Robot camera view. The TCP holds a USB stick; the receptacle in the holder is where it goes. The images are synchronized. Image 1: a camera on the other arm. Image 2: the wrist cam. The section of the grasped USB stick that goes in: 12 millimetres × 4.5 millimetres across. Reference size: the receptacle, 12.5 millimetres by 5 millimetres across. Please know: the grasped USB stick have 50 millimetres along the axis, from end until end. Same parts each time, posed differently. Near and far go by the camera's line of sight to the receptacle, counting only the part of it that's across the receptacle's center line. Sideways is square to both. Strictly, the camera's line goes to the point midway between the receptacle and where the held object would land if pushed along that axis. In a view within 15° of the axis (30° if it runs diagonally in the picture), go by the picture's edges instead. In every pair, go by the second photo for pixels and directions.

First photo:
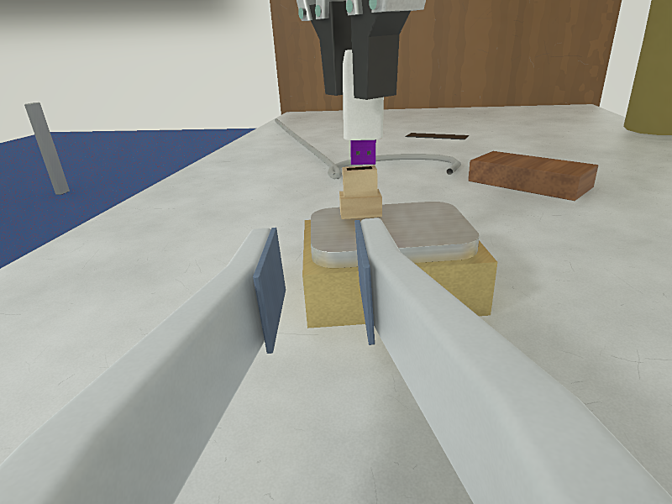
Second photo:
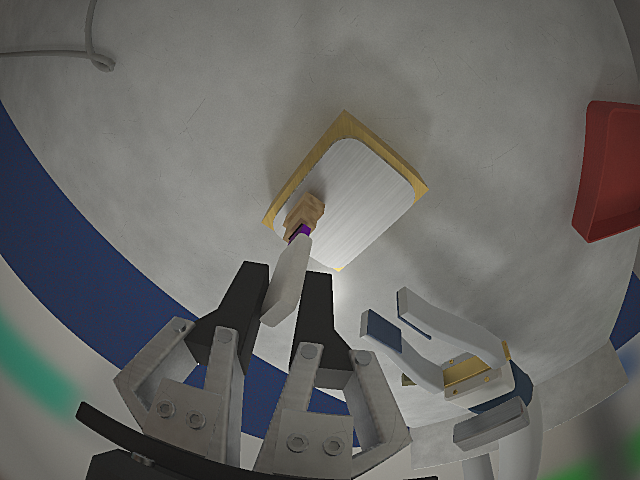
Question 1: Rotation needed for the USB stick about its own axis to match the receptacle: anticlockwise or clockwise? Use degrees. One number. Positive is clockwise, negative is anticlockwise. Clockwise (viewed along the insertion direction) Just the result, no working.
-1

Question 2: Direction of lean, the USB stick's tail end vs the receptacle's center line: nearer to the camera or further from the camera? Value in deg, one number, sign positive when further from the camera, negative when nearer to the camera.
-2

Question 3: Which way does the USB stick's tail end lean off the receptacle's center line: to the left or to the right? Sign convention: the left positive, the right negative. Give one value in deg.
+1

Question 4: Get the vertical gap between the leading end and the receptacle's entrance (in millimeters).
2.2 mm

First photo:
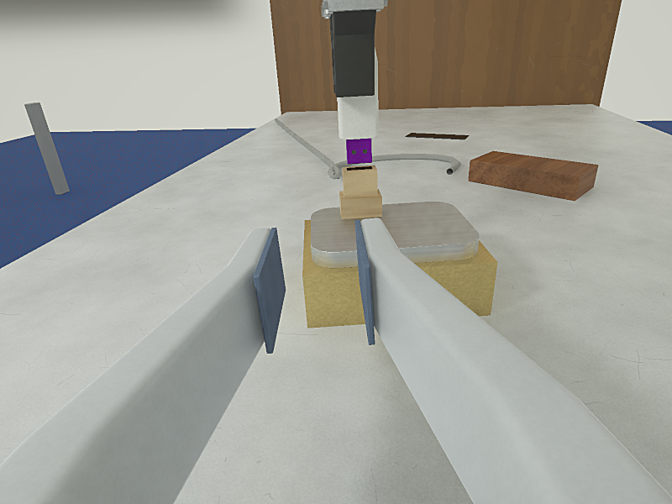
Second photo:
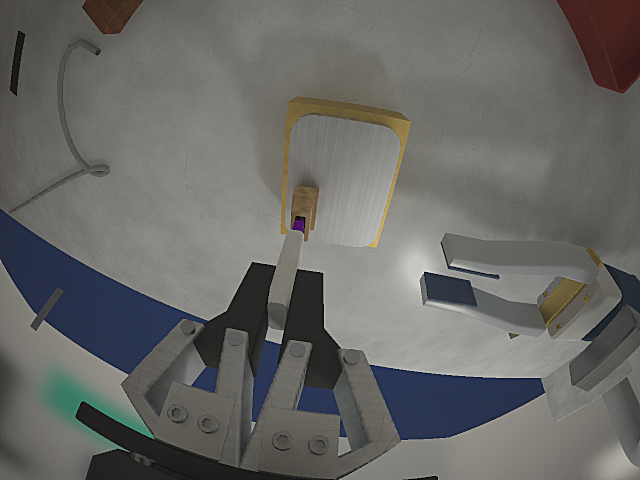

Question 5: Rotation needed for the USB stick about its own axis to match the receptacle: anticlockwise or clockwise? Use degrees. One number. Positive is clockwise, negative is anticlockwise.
0

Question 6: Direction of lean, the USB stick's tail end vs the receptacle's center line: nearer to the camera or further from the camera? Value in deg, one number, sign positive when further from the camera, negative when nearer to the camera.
0

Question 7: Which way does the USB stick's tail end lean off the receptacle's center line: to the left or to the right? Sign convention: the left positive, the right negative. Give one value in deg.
0

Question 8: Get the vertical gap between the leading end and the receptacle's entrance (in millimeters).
2.9 mm

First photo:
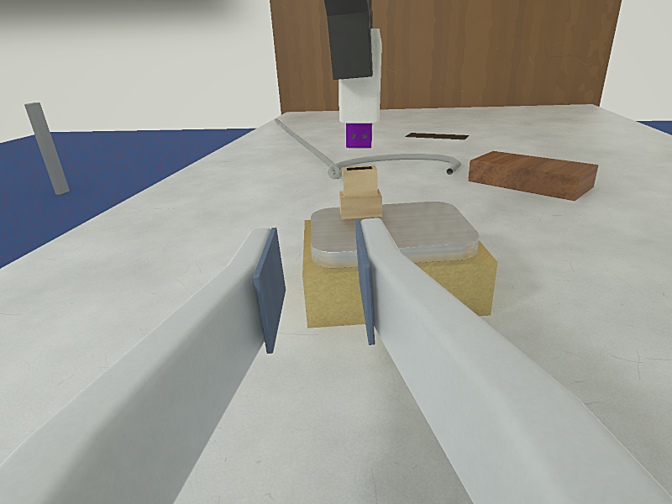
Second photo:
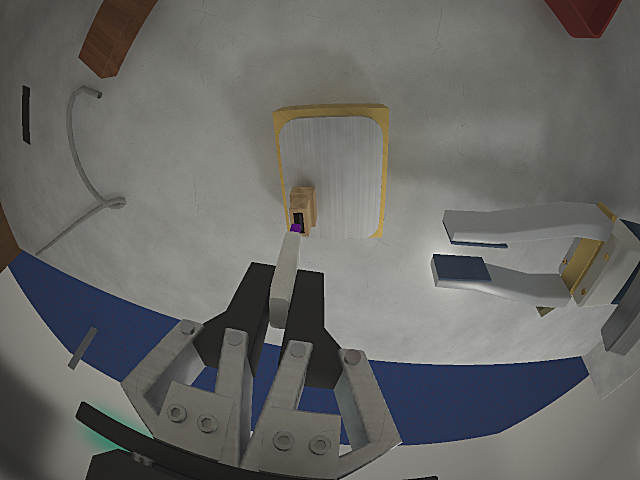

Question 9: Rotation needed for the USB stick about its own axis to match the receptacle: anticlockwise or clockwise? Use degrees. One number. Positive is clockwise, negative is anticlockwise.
-10

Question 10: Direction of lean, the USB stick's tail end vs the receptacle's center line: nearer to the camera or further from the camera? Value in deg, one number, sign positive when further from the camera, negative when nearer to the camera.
-3

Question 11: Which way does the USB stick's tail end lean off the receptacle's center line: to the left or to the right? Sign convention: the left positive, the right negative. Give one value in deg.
-2

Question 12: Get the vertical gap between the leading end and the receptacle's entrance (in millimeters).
10.4 mm

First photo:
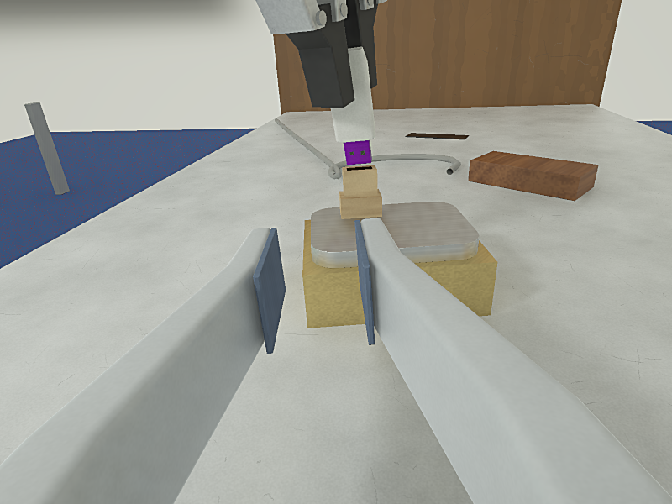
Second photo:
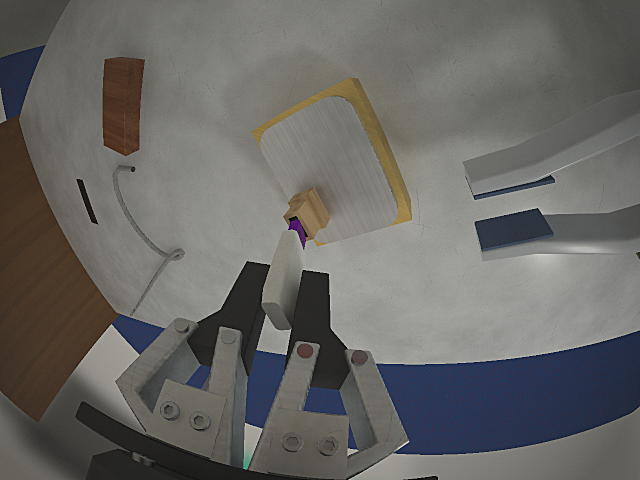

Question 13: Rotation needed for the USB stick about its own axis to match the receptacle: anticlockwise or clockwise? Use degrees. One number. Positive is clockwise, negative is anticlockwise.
-15

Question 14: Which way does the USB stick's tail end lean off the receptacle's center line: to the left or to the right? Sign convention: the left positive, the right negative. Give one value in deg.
-11

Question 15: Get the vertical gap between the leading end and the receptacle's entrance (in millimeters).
3.4 mm
